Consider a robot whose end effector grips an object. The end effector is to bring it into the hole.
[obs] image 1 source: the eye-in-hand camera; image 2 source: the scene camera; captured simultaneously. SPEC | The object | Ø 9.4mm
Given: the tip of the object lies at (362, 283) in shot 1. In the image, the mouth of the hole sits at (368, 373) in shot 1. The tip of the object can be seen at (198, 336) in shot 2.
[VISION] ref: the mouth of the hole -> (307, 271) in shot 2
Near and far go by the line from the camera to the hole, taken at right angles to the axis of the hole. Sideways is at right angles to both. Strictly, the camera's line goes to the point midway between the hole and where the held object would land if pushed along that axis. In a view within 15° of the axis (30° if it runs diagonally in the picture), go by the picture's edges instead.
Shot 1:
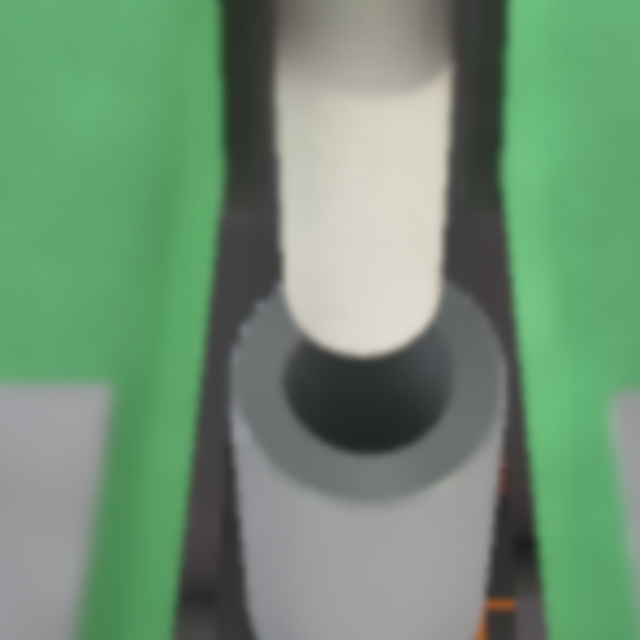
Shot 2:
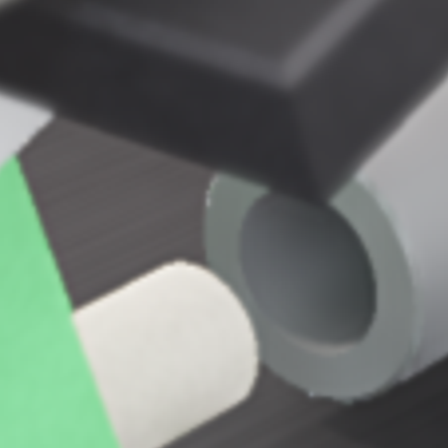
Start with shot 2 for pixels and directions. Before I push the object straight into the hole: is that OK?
Yes. It's lined up and straight, so push it straight in.
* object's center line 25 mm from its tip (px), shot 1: (363, 32)
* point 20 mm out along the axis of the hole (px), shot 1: (369, 202)
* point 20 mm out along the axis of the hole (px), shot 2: (93, 388)
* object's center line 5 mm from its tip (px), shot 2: (143, 366)
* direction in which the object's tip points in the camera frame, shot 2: [0.67, -0.32, 0.67]
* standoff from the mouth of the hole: 0.0110 m
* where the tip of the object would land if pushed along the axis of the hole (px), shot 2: (312, 273)
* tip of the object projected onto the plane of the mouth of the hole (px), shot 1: (361, 373)
